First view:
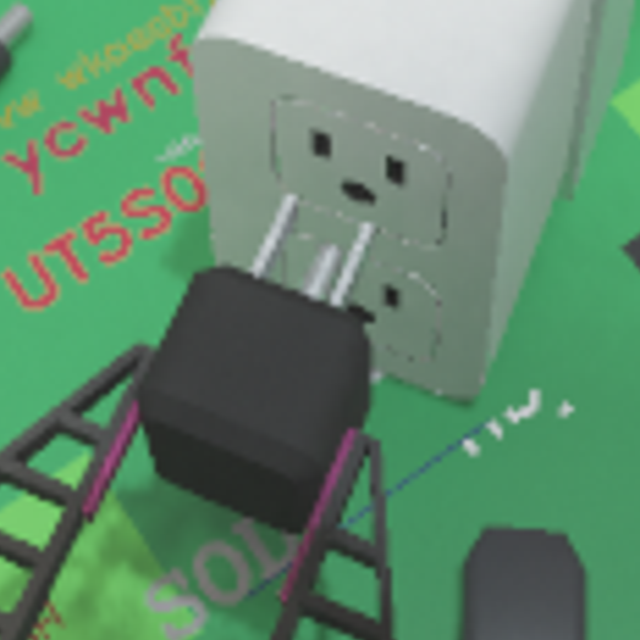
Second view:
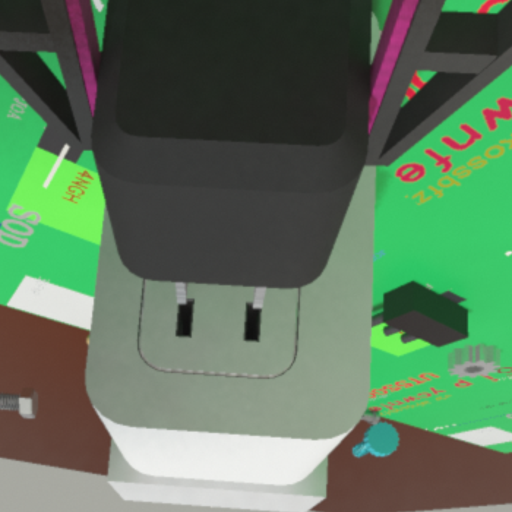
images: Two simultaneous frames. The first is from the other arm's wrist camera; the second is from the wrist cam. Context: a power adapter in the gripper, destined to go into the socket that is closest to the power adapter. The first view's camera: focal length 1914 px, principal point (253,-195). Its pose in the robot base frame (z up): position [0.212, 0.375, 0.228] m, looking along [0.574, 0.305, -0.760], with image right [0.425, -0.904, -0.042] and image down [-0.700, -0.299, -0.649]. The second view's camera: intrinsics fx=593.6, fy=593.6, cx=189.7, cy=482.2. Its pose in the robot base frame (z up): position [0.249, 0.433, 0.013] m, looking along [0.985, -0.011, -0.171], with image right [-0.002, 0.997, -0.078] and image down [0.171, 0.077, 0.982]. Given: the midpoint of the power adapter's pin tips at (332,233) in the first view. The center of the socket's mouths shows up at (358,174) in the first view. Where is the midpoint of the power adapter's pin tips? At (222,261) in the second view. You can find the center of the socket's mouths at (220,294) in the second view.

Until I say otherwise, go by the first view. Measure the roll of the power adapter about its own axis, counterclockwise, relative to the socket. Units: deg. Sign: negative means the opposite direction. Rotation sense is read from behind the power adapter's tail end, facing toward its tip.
0
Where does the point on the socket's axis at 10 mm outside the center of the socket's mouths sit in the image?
(334,227)
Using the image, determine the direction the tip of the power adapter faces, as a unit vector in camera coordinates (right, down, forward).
[0.40, -0.71, 0.58]
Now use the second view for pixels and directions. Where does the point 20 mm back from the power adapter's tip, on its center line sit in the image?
(227,182)
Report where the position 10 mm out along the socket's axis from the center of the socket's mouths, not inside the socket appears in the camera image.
(222,266)
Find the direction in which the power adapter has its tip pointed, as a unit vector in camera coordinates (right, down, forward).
[0.02, 0.18, 0.98]
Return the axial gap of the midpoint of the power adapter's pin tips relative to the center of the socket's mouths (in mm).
11
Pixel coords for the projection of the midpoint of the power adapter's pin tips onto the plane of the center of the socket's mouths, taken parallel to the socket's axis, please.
(220,293)
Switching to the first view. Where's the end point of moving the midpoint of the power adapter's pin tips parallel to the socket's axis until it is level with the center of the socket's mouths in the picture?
(358,175)
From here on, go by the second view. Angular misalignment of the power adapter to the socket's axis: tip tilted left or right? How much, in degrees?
0 deg
